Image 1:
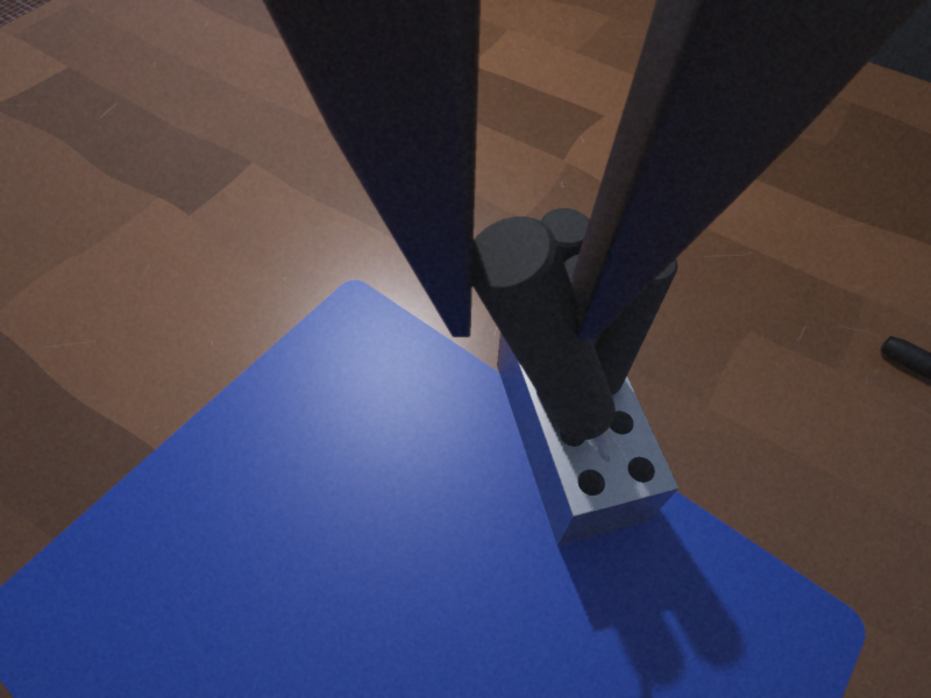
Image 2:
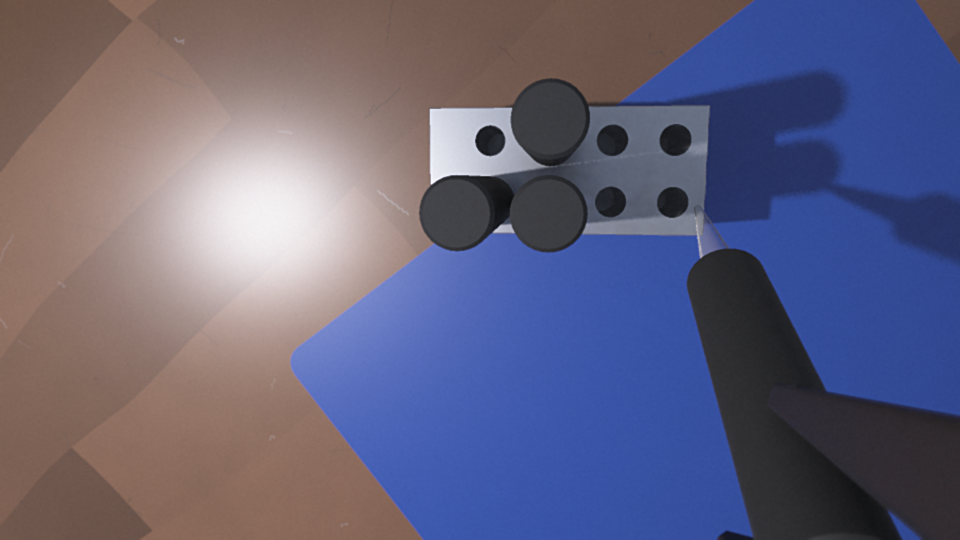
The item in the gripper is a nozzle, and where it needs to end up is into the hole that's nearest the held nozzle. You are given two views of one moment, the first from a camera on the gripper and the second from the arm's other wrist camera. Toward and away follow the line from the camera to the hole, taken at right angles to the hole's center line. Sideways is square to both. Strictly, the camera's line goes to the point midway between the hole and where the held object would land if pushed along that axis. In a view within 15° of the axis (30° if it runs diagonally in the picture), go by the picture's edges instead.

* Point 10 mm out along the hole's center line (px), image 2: [678, 203]
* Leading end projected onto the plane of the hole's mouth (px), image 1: [591, 486]
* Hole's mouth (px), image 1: [591, 482]
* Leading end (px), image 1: [607, 459]
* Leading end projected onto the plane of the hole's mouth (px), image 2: [677, 203]
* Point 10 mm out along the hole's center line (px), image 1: [596, 473]
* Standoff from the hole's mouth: 28 mm
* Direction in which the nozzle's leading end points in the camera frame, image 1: [0.34, 0.46, 0.82]
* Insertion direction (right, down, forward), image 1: [-0.01, 0.53, 0.85]
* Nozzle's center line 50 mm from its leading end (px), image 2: [731, 295]
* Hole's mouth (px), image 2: [672, 202]
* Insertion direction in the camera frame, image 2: [0.10, -0.14, 0.98]
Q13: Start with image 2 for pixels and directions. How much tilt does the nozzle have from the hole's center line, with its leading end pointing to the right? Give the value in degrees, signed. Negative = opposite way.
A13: +3
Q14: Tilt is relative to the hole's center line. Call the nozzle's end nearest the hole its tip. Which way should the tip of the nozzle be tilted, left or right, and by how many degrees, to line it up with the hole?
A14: Left, 3 degrees
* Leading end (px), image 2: [697, 207]
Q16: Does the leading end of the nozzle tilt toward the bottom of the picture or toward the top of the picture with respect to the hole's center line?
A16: Up
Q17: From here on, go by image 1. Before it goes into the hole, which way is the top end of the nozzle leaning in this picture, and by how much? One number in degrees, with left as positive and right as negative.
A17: 16°
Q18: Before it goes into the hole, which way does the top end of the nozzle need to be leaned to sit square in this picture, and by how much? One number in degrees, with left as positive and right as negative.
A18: -16°
